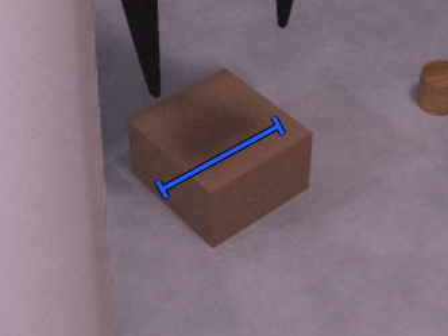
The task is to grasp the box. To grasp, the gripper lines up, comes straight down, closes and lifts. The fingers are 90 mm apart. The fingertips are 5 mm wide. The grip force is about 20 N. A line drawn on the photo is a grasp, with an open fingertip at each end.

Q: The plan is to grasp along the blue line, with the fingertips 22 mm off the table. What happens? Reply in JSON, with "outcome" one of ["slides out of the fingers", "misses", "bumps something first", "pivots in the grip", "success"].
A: {"outcome": "success"}
